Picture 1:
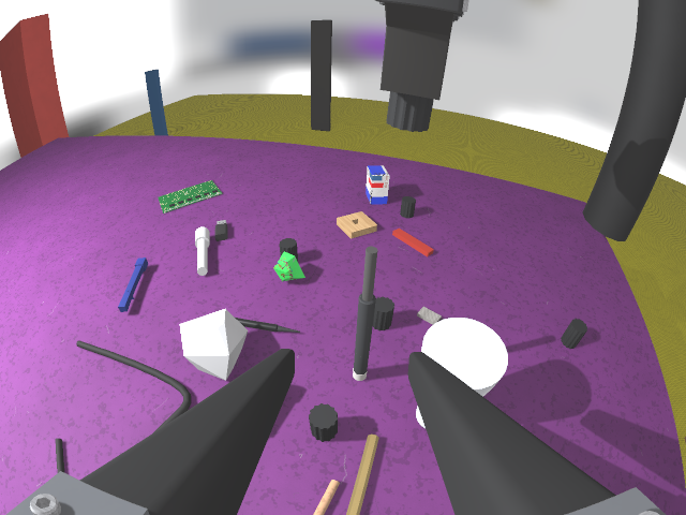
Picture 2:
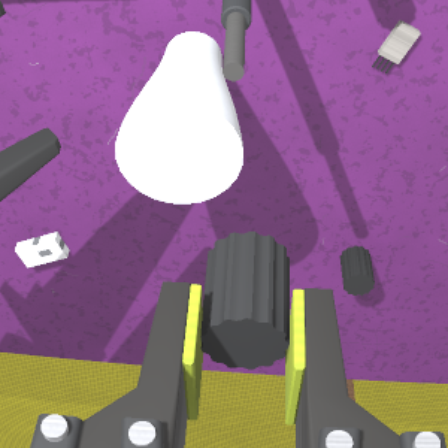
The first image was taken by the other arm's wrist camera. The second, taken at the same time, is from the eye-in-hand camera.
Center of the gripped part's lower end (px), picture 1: x=407, y=124
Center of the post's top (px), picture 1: x=371, y=249
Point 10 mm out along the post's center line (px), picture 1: x=373, y=233
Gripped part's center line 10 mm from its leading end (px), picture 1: x=410, y=102
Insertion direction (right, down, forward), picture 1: [-0.03, 0.79, 0.61]
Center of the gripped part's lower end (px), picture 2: x=248, y=259
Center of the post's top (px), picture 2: x=233, y=72
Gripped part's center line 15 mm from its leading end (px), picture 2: x=246, y=312
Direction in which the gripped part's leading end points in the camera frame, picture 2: [0.03, -0.75, 0.66]
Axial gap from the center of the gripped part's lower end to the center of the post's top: 65 mm
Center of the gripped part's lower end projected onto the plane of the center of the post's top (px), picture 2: x=250, y=102
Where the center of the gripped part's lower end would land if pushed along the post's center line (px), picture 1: x=393, y=247

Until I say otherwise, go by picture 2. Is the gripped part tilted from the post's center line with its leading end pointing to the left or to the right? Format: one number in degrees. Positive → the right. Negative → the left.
1

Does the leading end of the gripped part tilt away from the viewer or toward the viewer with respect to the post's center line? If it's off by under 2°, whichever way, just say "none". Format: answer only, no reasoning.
Toward

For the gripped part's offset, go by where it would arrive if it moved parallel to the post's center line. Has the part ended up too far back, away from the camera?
Yes

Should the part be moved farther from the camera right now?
No
